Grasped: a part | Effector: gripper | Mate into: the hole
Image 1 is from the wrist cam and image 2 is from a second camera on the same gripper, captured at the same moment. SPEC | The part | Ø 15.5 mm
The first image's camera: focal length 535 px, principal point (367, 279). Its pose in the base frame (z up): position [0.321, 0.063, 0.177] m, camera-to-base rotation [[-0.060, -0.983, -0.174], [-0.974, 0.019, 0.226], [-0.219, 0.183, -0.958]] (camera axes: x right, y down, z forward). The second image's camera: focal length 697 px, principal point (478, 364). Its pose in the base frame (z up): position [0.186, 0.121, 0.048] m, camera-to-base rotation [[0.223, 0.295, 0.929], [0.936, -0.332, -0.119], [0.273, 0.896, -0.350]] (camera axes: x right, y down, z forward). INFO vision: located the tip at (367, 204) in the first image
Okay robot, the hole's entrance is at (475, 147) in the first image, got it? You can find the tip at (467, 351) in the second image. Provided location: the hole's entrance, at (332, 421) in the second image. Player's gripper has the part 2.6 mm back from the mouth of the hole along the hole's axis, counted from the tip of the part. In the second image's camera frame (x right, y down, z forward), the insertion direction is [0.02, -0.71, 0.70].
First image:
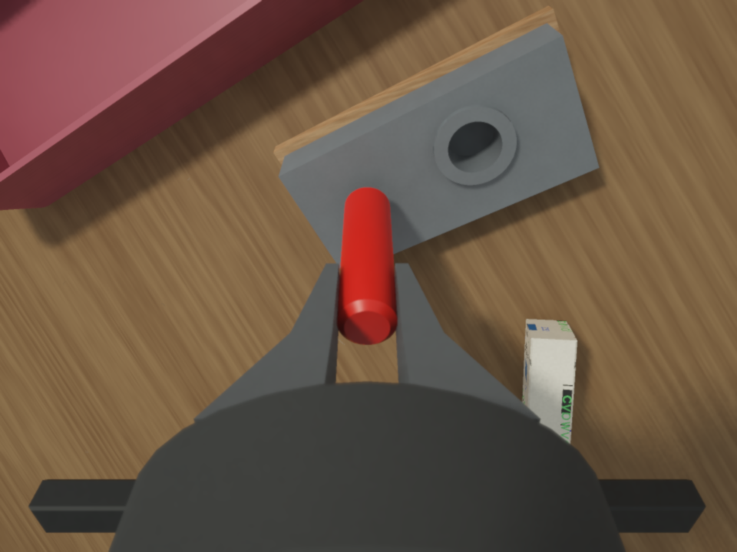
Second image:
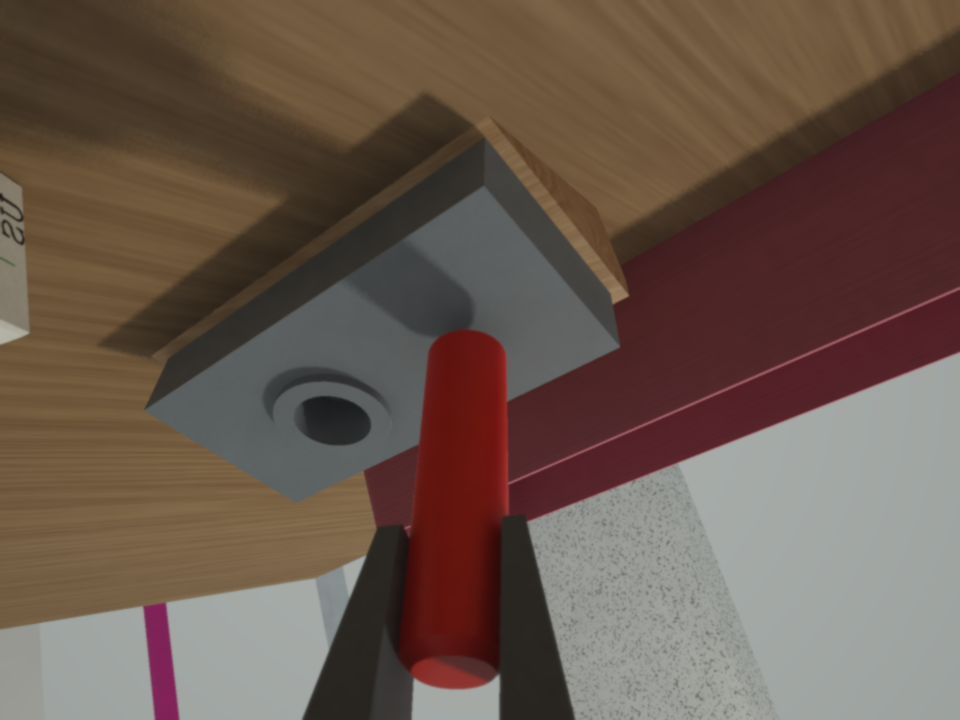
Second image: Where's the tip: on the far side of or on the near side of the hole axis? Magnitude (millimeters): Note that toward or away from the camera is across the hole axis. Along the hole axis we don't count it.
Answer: 30.5 mm to the near side

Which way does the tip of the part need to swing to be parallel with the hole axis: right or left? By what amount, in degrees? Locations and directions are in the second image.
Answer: 0°

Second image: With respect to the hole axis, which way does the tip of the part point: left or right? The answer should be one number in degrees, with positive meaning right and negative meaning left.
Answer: 0

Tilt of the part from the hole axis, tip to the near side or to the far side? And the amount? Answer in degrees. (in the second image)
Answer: 1° to the far side

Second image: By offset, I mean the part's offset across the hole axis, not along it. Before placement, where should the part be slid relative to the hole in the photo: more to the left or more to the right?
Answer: It should be slid more to the left.

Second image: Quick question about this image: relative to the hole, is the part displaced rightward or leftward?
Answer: It's displaced rightward.

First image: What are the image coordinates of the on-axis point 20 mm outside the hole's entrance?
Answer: (486, 174)

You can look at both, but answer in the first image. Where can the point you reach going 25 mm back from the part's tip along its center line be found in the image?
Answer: (367, 244)

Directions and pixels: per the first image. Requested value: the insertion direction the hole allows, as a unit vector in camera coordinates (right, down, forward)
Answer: [0.00, -0.60, 0.80]

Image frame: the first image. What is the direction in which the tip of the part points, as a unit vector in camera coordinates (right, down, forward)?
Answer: [0.00, -0.60, 0.80]

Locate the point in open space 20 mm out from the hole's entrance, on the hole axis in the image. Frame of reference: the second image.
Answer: (316, 495)

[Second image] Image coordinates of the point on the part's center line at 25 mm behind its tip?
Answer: (463, 451)

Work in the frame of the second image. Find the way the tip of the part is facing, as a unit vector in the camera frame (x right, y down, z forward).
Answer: [0.02, -0.70, 0.71]

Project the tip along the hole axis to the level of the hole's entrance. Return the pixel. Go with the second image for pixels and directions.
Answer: (467, 342)

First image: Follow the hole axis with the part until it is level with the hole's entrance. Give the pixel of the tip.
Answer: (367, 201)

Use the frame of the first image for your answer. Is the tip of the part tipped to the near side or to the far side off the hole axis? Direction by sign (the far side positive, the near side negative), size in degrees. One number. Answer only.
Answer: 0
